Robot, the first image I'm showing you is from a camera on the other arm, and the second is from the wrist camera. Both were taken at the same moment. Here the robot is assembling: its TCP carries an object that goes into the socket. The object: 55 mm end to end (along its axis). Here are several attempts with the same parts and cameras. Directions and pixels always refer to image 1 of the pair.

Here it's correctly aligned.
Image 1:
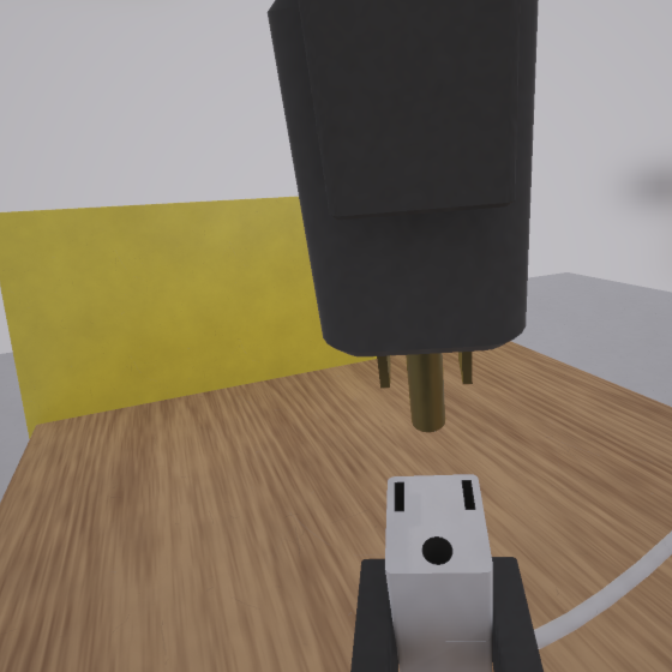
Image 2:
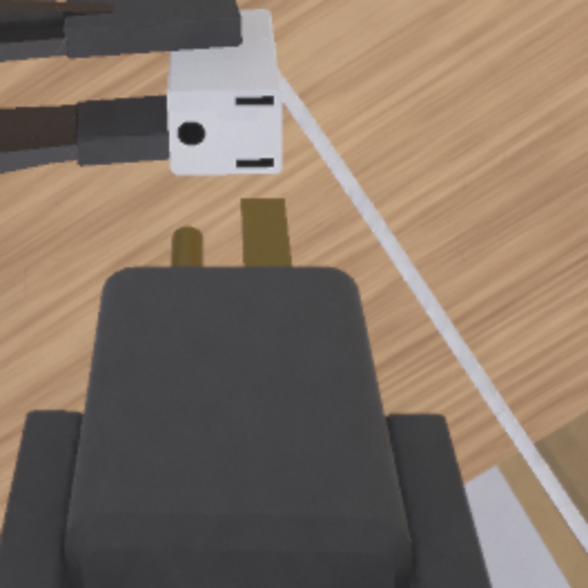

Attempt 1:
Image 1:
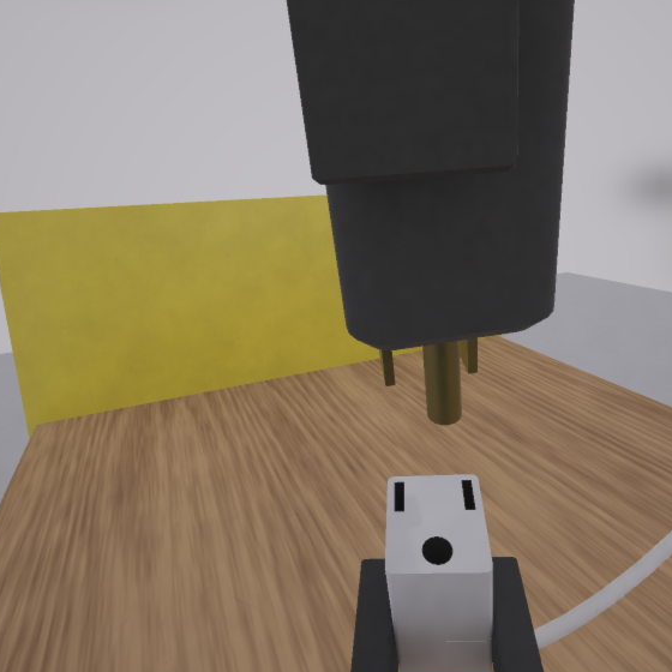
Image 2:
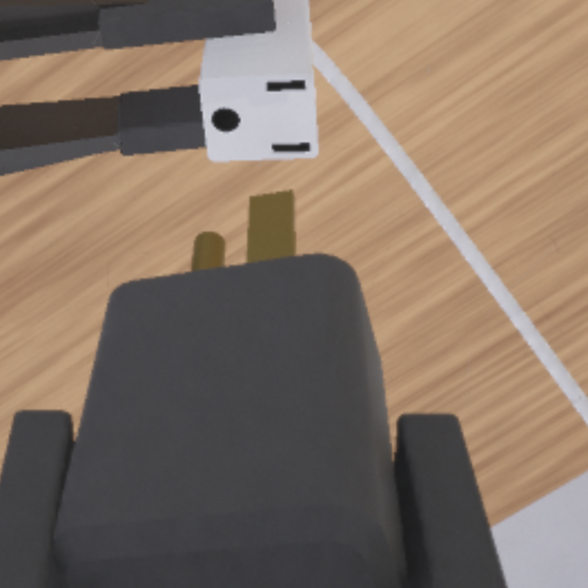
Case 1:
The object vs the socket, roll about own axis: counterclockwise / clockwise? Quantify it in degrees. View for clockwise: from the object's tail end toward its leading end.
9° counterclockwise
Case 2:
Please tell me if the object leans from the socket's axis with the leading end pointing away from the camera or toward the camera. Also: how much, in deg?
0°
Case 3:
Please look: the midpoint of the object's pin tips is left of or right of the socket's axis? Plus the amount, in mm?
1 mm right
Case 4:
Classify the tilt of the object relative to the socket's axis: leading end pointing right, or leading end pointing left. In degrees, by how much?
0°
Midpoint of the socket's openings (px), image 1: [435, 519]
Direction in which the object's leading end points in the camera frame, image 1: [0.10, 0.89, 0.44]

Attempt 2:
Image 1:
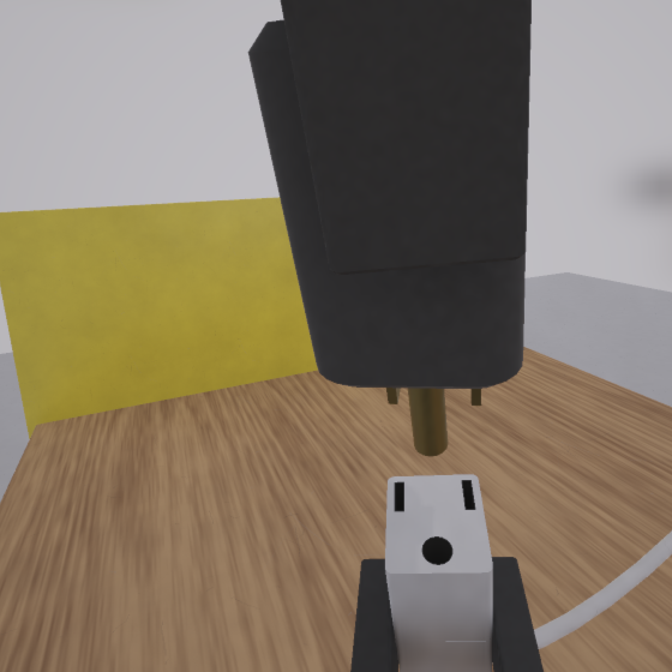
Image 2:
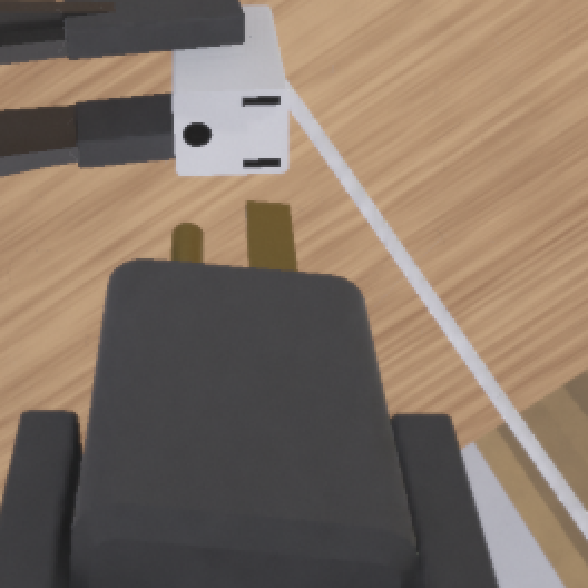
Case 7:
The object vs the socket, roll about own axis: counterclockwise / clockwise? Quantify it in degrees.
7° clockwise
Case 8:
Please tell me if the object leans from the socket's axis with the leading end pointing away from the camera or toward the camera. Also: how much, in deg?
2° away
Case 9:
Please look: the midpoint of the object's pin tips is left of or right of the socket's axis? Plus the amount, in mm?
1 mm right
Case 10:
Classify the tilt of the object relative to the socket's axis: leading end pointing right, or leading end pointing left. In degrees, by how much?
1° right
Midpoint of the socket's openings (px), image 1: [435, 519]
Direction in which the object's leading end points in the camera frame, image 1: [0.12, 0.87, 0.47]

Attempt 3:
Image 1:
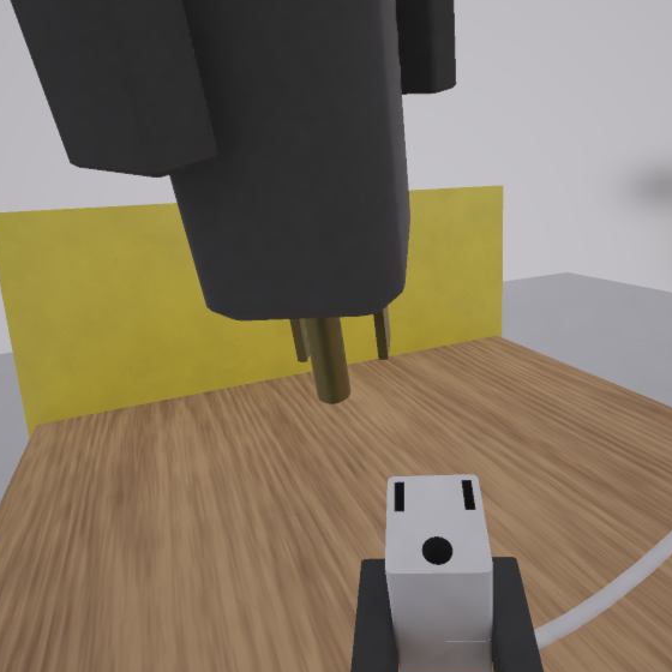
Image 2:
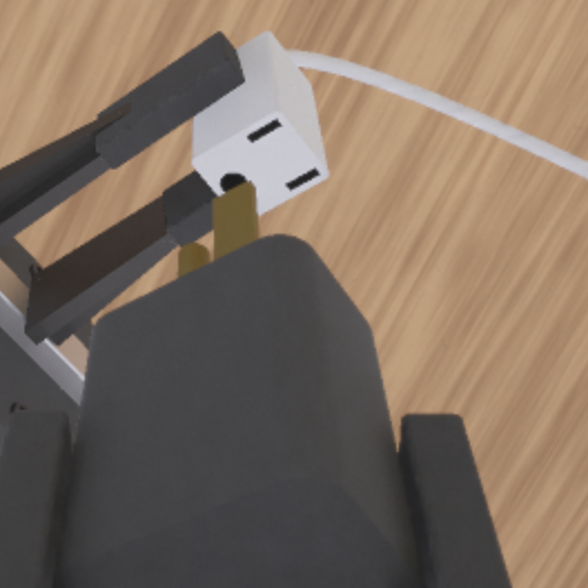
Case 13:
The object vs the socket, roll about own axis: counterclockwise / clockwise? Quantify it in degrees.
2° clockwise
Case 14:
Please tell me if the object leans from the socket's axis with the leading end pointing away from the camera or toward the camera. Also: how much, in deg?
0°
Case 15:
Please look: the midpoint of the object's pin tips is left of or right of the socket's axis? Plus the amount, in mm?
12 mm left
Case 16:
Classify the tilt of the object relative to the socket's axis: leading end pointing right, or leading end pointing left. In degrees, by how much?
0°
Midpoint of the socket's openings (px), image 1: [435, 519]
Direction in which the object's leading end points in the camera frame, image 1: [0.10, 0.89, 0.44]

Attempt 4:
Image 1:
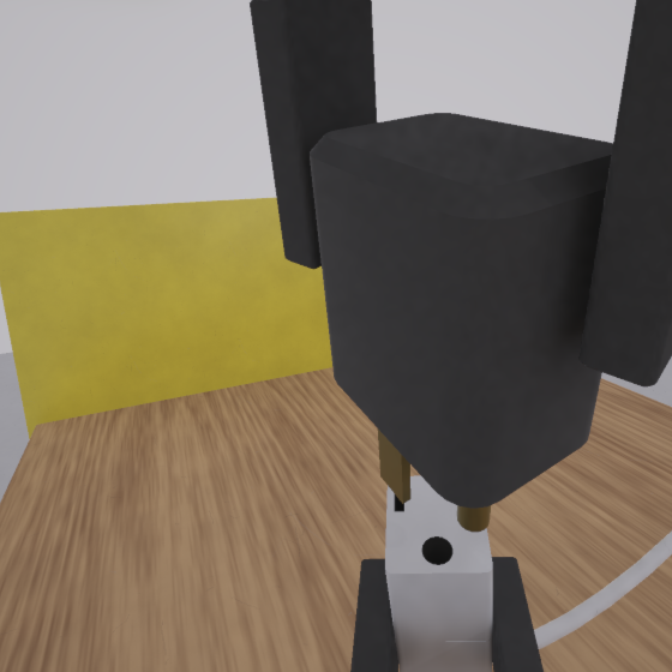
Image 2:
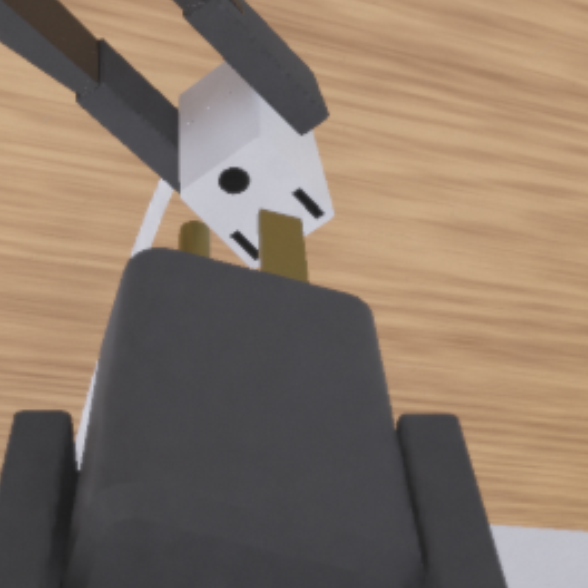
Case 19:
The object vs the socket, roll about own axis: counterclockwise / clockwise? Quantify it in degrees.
35° counterclockwise
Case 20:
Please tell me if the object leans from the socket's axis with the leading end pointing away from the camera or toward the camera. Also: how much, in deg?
2° away
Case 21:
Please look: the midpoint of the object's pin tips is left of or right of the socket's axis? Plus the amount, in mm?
2 mm right
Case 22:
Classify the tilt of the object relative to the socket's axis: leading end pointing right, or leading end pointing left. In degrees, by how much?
3° left
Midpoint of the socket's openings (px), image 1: [435, 519]
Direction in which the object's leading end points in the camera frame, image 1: [0.05, 0.88, 0.47]

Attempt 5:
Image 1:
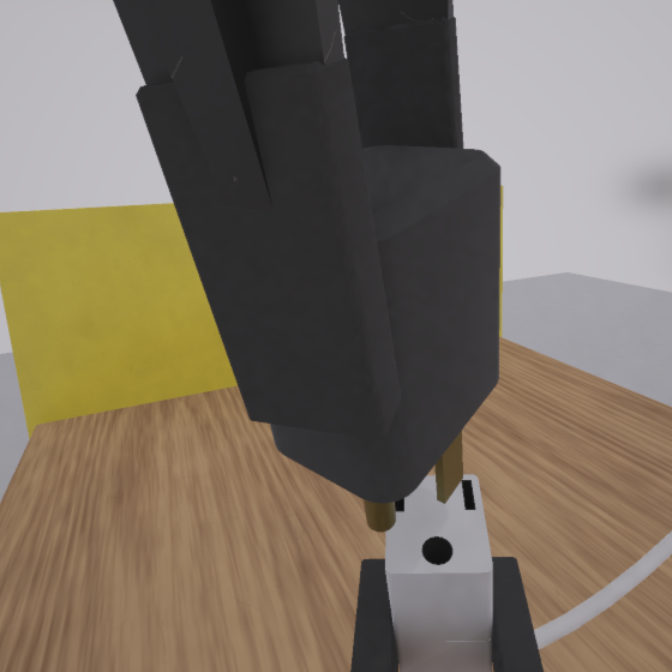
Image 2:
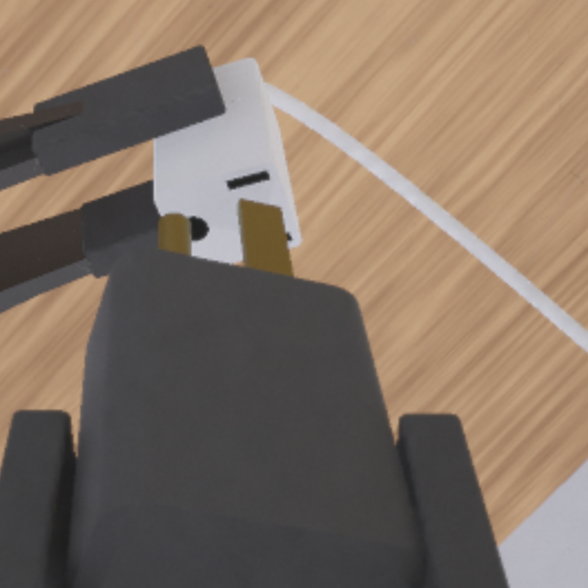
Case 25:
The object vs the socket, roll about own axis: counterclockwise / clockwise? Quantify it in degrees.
34° clockwise
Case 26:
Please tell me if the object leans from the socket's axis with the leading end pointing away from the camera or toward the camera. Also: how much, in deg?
0°
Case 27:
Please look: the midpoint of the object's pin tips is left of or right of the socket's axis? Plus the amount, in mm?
5 mm left
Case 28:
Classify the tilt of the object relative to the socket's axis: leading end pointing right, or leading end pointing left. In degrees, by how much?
0°
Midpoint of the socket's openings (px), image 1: [435, 519]
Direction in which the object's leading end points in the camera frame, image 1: [0.10, 0.89, 0.44]
